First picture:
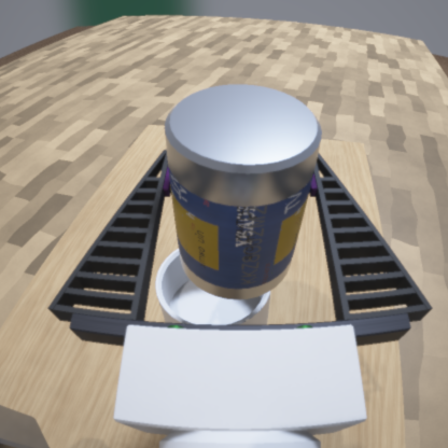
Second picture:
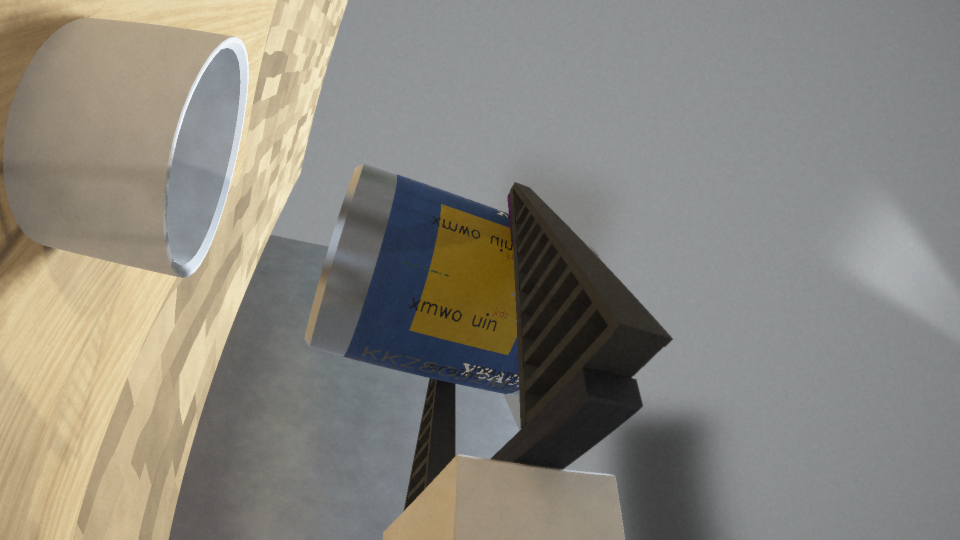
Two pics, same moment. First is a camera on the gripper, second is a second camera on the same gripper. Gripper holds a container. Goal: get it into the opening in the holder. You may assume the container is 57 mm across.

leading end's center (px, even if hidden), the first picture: [235, 253]
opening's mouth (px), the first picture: [213, 279]
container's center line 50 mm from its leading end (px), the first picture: [240, 181]
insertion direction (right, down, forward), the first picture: [0.00, 0.84, 0.55]
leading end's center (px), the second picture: [328, 252]
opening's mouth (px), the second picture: [211, 157]
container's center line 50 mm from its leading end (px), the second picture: [480, 298]
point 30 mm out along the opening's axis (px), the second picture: [304, 177]
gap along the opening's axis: 42 mm
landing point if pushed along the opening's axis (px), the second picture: [195, 225]
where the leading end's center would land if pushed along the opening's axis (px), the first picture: [236, 299]
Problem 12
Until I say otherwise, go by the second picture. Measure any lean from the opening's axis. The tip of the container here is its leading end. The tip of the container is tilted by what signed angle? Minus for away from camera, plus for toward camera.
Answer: -2.6°
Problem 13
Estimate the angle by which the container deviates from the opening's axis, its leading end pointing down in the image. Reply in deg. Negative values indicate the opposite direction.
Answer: -5.3
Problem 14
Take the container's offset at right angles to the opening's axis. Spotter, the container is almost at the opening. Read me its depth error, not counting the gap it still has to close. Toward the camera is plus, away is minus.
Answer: +3 mm
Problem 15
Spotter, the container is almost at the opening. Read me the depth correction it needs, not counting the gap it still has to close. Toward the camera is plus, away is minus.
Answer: -3 mm
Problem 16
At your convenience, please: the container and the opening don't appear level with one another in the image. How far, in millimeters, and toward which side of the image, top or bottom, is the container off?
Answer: Toward the bottom, 21 mm
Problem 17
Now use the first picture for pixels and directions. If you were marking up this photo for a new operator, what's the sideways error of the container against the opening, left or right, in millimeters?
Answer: Right, 14 mm
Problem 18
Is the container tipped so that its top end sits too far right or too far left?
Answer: right
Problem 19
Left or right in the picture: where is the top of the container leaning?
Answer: Right
